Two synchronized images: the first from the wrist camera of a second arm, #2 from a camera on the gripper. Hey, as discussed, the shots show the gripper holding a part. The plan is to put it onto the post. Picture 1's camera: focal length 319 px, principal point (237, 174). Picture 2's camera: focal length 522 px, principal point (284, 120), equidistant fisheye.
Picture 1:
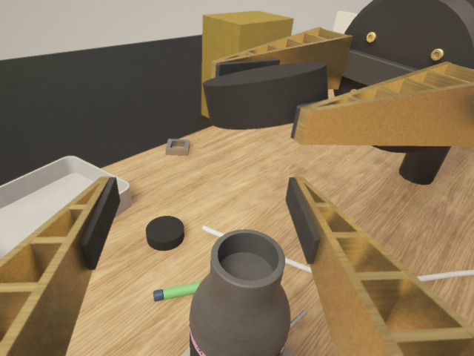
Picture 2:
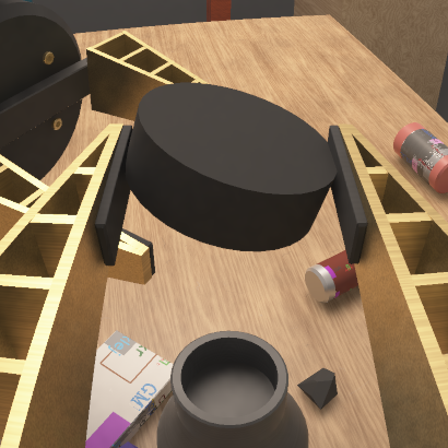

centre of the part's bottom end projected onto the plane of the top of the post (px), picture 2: (228, 374)
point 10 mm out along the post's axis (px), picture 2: (228, 359)
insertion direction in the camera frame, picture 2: [-0.05, 0.86, 0.51]
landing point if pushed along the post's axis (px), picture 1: (248, 255)
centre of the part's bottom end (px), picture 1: (267, 112)
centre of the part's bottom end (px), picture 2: (221, 185)
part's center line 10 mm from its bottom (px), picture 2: (234, 147)

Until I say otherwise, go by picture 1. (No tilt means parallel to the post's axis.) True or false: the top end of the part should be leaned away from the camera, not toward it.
False
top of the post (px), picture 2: (229, 375)
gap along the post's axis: 78.2 mm
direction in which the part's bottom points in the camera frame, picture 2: [-0.34, 0.86, 0.39]

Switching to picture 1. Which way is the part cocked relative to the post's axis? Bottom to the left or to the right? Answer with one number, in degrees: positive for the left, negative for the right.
-14.8
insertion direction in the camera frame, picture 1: [-0.08, 0.82, 0.56]
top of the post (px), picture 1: (248, 254)
